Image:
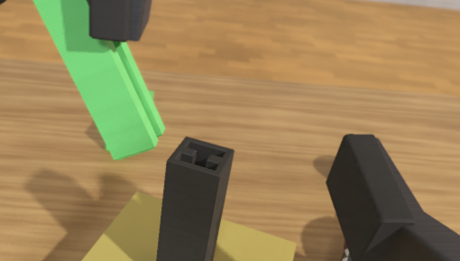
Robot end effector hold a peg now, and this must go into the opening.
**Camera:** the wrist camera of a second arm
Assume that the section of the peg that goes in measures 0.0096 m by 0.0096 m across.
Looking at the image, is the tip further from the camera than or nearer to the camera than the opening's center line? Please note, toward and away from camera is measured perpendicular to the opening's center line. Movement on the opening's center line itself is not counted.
nearer
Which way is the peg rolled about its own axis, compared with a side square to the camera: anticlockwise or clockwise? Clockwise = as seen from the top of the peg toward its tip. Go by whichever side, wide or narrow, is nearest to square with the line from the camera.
clockwise
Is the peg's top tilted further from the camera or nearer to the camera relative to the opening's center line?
further
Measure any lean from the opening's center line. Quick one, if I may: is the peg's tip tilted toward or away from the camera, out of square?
Toward
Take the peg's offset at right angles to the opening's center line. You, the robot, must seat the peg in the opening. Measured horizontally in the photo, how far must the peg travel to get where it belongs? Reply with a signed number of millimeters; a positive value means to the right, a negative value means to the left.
+14 mm
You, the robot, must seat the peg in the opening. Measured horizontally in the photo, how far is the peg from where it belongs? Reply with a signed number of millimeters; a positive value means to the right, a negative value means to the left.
-14 mm
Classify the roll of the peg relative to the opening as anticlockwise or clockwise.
anticlockwise
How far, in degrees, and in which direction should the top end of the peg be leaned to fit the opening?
29° to the right
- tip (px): [141, 146]
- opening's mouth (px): [201, 154]
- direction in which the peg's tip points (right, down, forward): [0.40, 0.86, 0.31]
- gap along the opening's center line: 10 mm
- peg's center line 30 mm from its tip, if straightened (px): [151, 3]
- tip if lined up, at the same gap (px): [207, 120]
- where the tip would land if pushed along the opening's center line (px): [139, 183]
